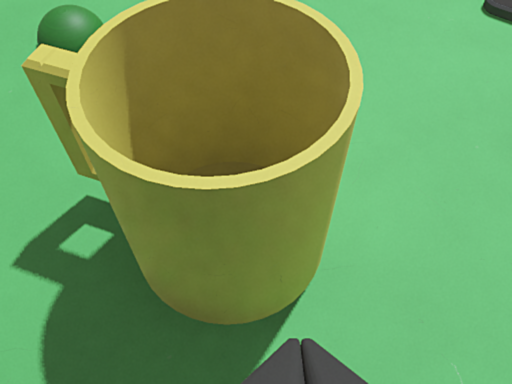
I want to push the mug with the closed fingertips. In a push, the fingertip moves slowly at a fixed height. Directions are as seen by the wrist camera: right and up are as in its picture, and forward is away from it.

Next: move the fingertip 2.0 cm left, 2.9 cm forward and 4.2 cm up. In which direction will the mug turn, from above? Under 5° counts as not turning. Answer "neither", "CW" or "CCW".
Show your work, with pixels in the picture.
The push goes from (299, 355) to (228, 190).
In the picture, it goes mostly up.
The center of mass is at (211, 177). Projected to the push's height, it's at (206, 135).
The push's line passes through the center of mass.
Pushing up, through the center of mass, slides it with almost no turn.
Answer: neither

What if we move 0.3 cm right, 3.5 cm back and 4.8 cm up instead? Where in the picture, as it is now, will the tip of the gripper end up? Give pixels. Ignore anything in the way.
(336, 154)

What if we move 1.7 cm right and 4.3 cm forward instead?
(335, 312)

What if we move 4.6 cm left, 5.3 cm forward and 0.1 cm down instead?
(161, 308)

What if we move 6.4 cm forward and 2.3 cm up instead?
(284, 239)

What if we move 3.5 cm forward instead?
(289, 318)

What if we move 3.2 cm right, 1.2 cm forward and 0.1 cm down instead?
(410, 344)
